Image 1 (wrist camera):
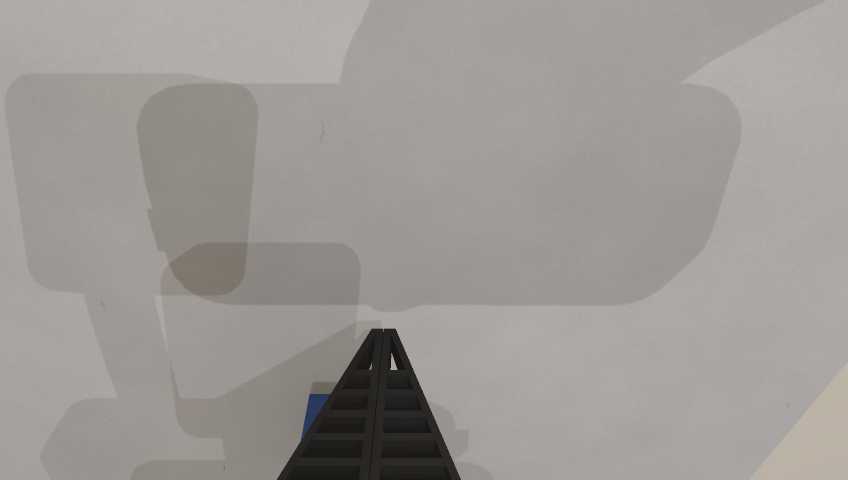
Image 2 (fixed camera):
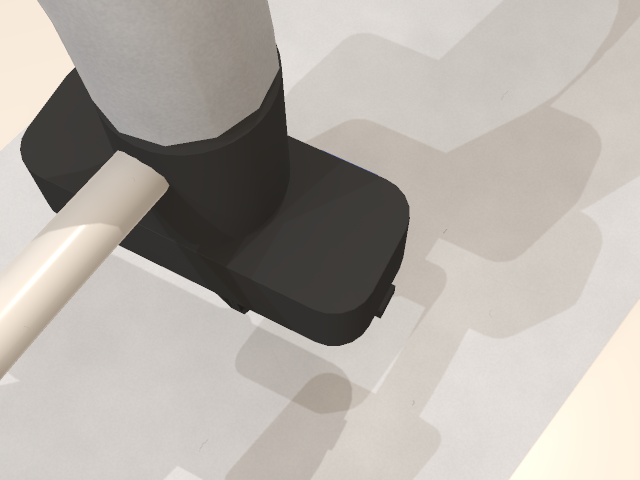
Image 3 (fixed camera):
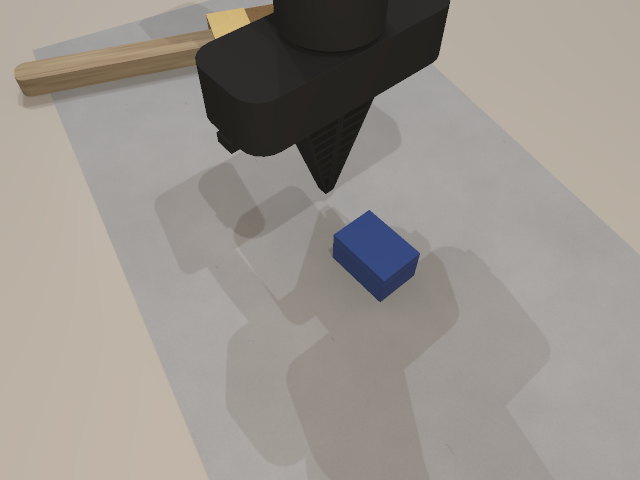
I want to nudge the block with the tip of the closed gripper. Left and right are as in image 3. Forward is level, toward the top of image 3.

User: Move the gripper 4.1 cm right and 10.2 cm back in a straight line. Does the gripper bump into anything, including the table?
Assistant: Yes
